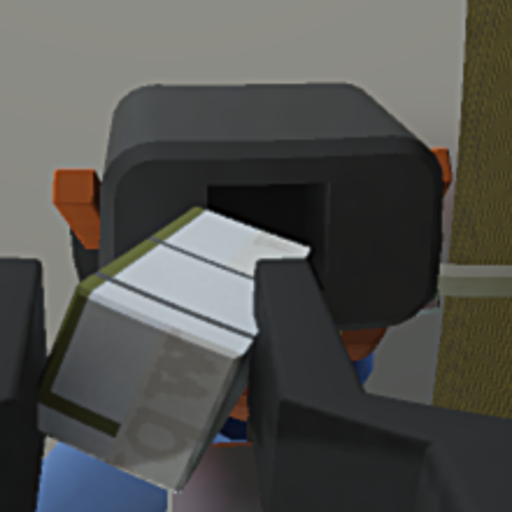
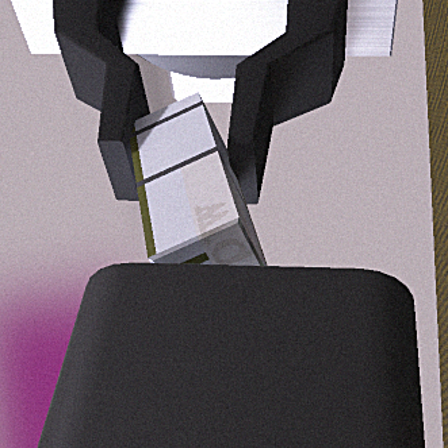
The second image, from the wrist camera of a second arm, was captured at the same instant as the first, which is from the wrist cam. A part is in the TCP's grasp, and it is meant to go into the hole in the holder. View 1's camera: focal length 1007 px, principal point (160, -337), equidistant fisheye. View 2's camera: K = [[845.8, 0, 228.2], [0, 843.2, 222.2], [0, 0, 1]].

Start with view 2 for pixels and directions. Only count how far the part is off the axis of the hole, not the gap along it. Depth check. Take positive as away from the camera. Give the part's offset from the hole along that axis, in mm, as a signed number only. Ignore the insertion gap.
-1.6
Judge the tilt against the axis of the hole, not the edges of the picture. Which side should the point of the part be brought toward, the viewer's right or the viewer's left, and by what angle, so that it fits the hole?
The viewer's left, 15°
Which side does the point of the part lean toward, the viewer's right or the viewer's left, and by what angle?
The viewer's right, 15°
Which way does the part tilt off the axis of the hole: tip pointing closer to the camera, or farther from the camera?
closer
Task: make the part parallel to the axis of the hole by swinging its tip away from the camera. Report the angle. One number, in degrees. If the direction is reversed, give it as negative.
10
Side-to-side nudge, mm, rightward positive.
6.2 mm
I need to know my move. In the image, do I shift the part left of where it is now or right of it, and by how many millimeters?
Right of it, 6.2 mm
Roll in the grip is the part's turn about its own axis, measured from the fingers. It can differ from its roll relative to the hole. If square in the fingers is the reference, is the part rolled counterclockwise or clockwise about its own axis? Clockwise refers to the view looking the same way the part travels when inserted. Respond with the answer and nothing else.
clockwise
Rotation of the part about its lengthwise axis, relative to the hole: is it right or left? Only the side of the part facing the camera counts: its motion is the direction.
left
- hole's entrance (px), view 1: (267, 240)
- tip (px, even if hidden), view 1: (232, 279)
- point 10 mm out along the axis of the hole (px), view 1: (275, 263)
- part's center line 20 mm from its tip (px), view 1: (198, 317)
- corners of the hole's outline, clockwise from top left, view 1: (207, 185), (330, 182), (325, 291), (205, 295)
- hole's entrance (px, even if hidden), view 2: (243, 327)
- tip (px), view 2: (213, 273)
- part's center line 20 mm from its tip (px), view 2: (197, 209)
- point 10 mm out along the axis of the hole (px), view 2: (248, 282)
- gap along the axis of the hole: 9.5 mm
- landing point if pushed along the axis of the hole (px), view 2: (206, 316)
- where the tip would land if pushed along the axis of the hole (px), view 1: (226, 256)
